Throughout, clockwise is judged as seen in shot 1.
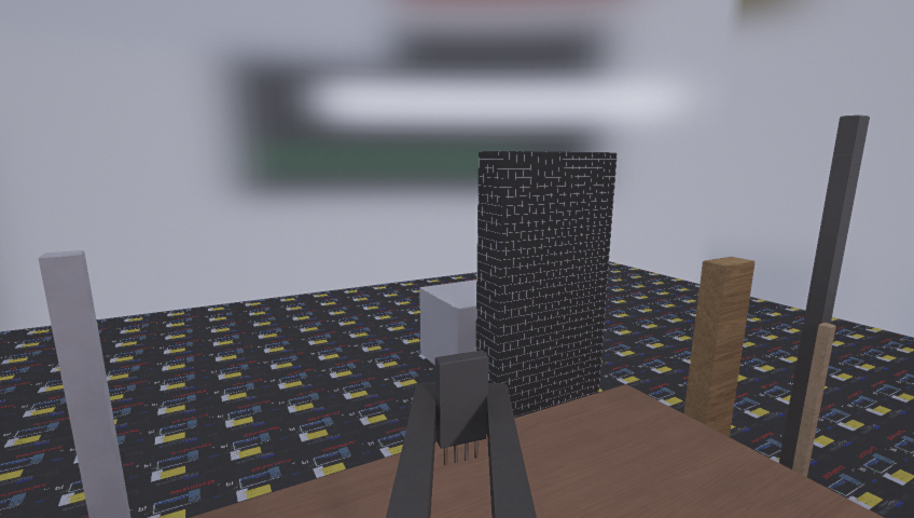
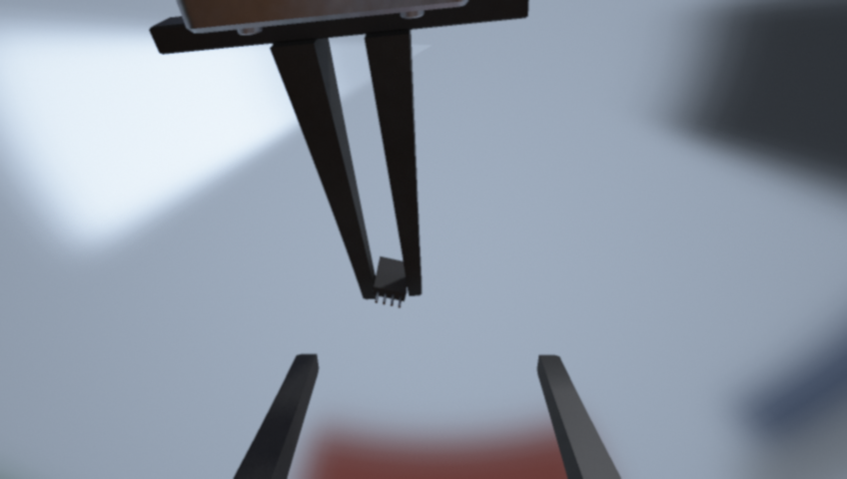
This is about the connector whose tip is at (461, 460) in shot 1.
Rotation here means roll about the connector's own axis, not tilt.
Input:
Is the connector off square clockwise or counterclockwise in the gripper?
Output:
counterclockwise
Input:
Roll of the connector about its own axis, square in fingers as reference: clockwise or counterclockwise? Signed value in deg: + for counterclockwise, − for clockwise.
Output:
19
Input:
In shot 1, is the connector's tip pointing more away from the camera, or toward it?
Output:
away
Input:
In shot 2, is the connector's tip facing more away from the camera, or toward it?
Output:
toward
